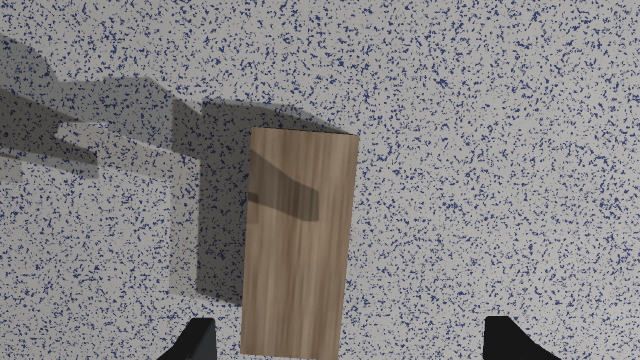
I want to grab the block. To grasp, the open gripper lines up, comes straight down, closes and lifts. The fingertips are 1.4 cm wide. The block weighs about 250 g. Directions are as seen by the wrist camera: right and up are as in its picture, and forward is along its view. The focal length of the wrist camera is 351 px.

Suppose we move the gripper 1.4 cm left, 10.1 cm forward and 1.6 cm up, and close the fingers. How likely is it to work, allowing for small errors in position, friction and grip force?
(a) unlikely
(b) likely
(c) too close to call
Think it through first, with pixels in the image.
Open fingertips: (240, 243) and (387, 242)
Their height above the table: 3.1 cm
Way in: clear.
The fingers overlap it by 2.1 cm from their tips.
Width at the pads: 6.0 cm
Once gripped, the pads press on it head-on.
Weight: about 250 g
Center of mass: (299, 236), 0.3 cm horizontally from the middle of where it's gripped
The pads can hold that.
Answer: b

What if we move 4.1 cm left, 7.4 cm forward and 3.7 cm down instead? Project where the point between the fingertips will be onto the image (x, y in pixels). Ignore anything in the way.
(266, 344)
